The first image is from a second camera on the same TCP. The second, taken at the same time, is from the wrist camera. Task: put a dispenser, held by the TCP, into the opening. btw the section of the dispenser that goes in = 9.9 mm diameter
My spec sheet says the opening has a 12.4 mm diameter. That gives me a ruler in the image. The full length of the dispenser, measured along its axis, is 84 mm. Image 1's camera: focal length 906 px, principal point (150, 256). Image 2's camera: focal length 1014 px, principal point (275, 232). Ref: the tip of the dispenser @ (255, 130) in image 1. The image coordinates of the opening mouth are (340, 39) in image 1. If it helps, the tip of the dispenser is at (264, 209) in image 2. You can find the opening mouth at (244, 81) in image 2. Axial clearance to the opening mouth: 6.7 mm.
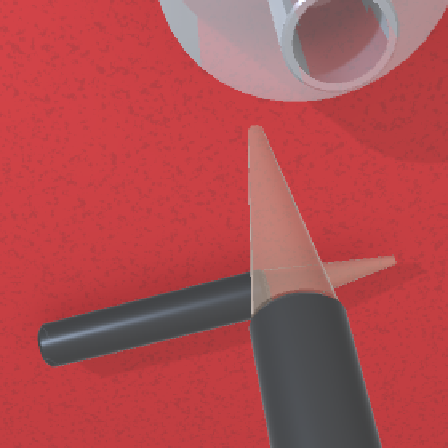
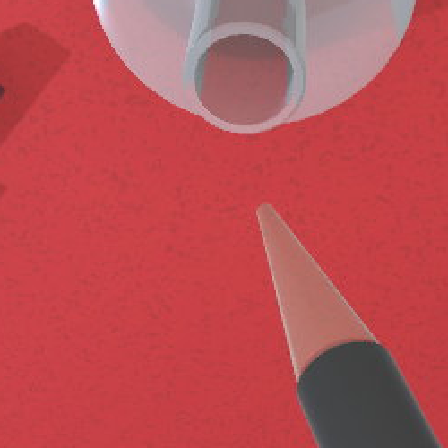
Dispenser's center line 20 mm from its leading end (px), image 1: (281, 251)
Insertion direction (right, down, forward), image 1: [0.02, -0.58, 0.82]
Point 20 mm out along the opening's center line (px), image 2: (236, 165)
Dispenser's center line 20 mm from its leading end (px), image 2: (315, 315)
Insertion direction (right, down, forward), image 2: [0.02, -0.58, 0.82]
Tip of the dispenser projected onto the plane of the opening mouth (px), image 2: (265, 181)
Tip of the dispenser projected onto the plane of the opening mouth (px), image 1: (251, 107)
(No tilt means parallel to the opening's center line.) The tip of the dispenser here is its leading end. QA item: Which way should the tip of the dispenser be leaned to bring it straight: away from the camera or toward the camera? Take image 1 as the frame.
The tip should be leaned 18° away from the camera.
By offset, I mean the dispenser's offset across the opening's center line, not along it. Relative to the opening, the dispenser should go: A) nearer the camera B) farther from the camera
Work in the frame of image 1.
A
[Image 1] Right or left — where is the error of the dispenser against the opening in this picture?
Left
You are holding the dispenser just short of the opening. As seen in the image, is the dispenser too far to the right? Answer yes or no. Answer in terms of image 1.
No
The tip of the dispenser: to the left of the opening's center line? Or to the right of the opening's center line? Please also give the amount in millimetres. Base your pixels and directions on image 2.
4 mm right
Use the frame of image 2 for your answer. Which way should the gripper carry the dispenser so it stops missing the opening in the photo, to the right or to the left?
It should carry it to the left.
